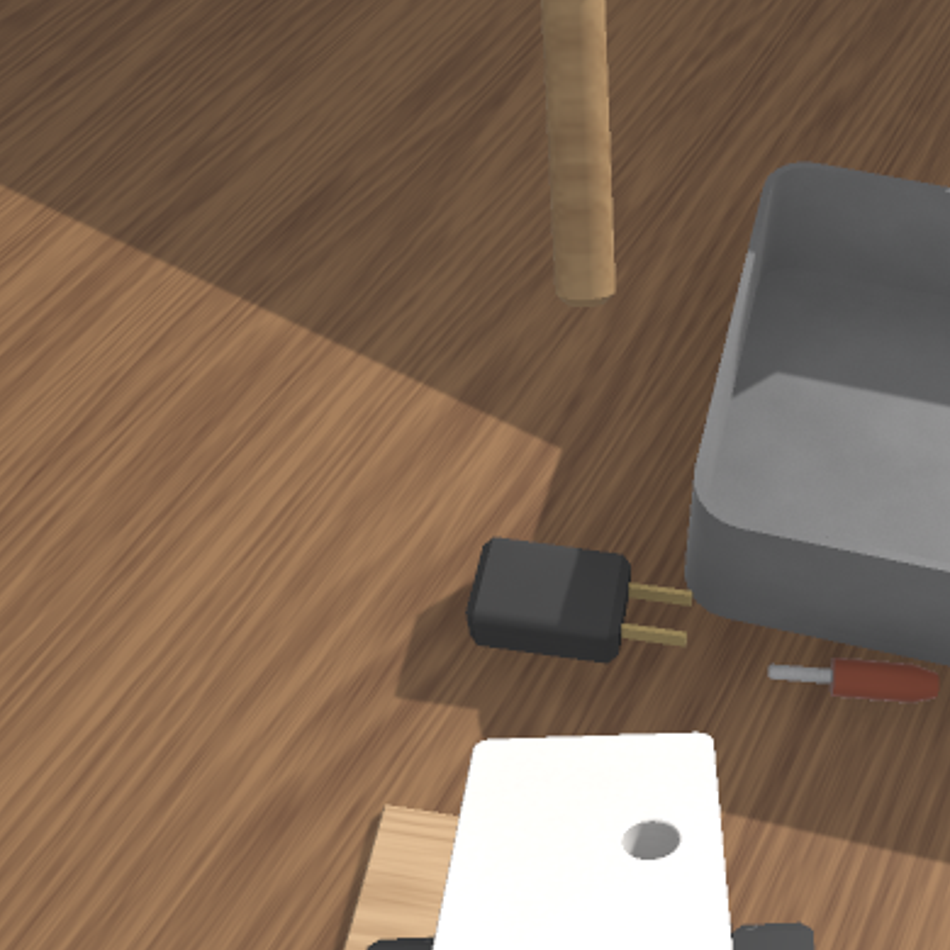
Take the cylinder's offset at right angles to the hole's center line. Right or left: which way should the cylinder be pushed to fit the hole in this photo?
It should be pushed to the right.

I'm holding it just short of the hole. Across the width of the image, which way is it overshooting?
To the left.

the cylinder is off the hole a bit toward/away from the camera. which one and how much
toward, 3.7 mm

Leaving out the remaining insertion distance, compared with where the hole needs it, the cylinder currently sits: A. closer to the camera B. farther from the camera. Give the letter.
A

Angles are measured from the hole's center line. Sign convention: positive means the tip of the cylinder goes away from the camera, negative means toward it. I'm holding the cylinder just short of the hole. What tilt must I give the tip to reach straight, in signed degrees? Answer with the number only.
2
